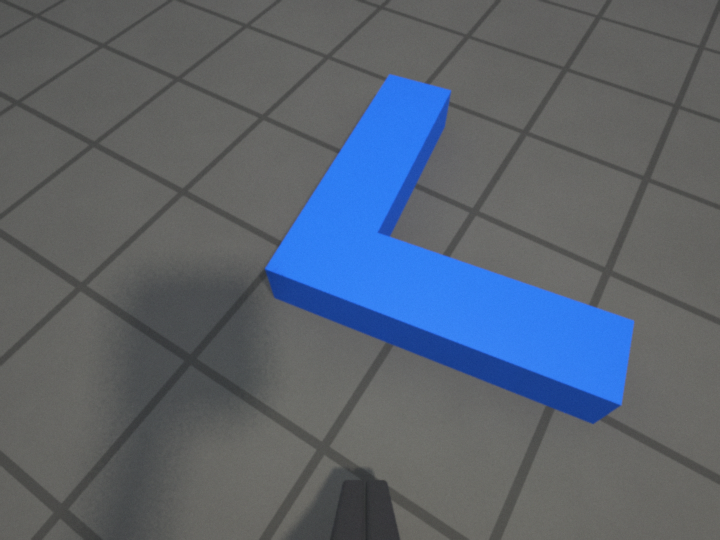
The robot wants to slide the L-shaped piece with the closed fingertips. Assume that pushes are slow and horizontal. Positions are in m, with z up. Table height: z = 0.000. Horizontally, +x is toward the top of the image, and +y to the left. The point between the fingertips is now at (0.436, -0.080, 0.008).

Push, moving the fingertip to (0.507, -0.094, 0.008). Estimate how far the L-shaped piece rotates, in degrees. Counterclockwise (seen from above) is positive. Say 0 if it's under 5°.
0
